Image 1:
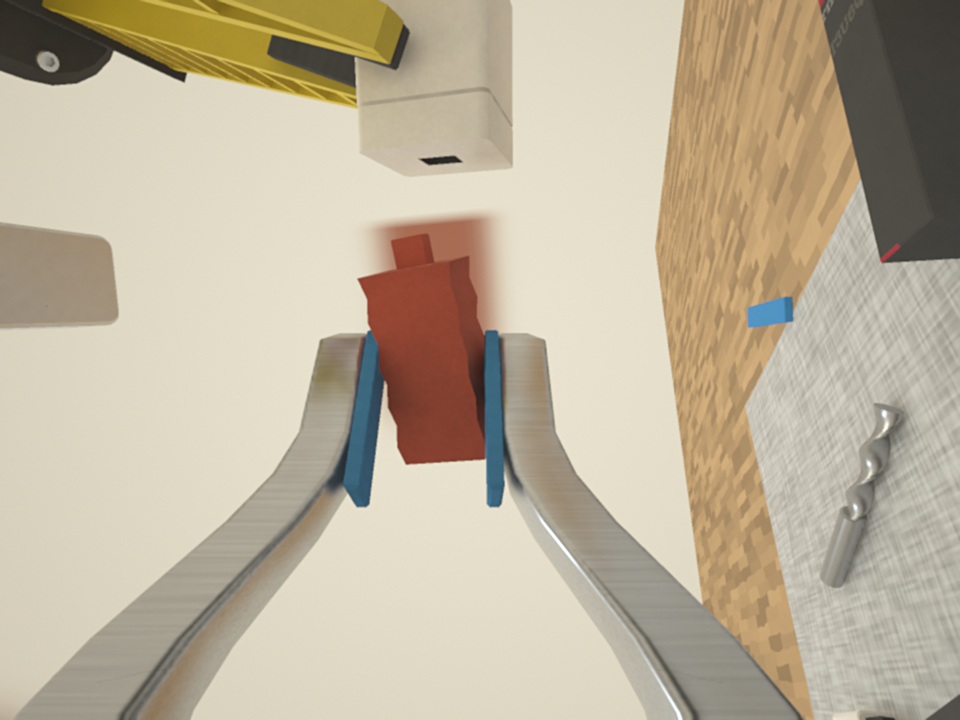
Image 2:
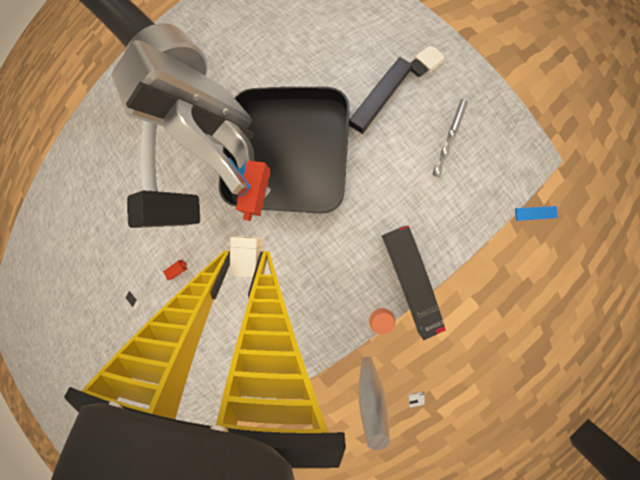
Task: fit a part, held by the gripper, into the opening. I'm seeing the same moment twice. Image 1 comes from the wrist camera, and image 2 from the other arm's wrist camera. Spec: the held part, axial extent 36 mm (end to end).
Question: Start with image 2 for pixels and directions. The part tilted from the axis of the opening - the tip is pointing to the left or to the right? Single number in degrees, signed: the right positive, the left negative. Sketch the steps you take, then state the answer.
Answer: Tip at (246, 220)
30 mm back along its center line: (257, 174)
If it were straight, that would be at (249, 172)
The difference has a component of 7.7 px to the right
At about 1.58 px/mm, that's 7.7 / 1.58 = 4.9 mm
Its rear end leans asin(4.9 / 30) = 9° that way, so its tip points to the left
Answer: -9
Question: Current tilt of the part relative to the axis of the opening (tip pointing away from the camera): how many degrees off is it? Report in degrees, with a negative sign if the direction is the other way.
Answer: -6
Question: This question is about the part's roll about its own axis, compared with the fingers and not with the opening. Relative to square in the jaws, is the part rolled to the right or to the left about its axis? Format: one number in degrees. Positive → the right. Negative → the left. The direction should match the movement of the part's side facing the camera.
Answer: +14
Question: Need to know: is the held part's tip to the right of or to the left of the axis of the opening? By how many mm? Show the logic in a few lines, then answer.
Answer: Tip at (246, 220), opening at (247, 237)
Gap along the axis ≈ 10.8 mm
Pushed straight in, it lands at (246, 237)
Its miss has a component of 1.7 px to the left
Scale that way ≈ 1.56 px/mm
Offset = 1.7 / 1.56 = 1.1 mm
Answer: 1.1 mm left
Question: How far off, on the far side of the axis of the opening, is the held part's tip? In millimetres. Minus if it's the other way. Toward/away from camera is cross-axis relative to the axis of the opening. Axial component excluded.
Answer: -5.7
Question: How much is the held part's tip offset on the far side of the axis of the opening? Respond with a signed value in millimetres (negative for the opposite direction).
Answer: -5.7
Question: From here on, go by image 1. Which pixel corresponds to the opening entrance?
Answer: (441, 160)
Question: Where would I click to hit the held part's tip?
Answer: (409, 236)
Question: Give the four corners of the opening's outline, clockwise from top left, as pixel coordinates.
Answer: (417, 158), (454, 155), (463, 162), (428, 165)
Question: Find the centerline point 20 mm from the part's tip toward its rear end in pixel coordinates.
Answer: (435, 358)
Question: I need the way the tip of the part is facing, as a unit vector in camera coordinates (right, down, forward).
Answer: [-0.19, -0.96, -0.21]
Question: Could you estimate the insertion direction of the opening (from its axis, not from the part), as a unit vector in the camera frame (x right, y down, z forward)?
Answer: [-0.01, -0.99, -0.13]
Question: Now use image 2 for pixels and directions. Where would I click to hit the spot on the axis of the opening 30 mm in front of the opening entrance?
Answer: (250, 190)
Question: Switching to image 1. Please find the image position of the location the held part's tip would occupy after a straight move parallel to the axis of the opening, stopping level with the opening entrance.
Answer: (407, 164)
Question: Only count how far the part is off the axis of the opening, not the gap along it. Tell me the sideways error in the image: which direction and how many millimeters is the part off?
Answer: Left, 5.1 mm
